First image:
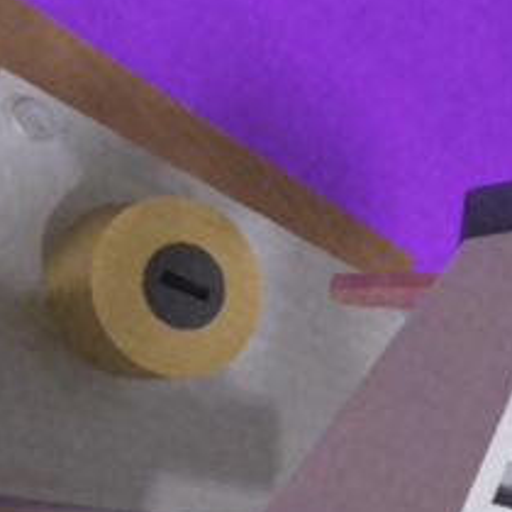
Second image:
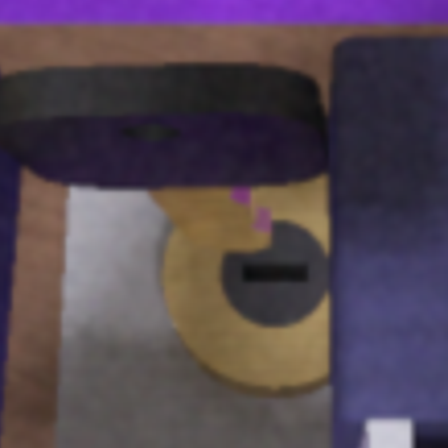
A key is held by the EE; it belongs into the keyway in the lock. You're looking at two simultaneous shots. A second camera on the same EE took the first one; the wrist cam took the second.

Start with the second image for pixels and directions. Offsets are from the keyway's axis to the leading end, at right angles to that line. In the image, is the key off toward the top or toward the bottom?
Bottom

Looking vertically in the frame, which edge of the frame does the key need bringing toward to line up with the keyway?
The top edge

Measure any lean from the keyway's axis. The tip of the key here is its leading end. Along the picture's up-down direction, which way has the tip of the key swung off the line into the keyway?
Upward

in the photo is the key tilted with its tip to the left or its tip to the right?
right

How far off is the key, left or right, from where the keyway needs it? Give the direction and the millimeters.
3.3 mm left

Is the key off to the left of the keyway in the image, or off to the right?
It's off to the left.
